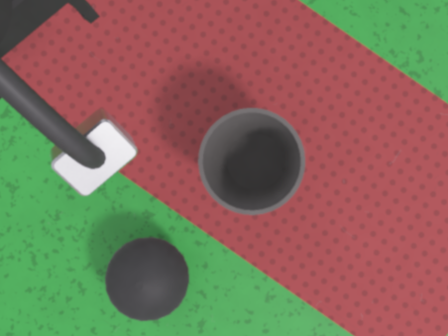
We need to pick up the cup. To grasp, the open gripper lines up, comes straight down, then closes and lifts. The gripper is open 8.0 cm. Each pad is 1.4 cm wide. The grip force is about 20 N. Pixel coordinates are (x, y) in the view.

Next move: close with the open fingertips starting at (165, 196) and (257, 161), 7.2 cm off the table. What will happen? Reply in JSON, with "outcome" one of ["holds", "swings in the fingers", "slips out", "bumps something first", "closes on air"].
{"outcome": "holds"}
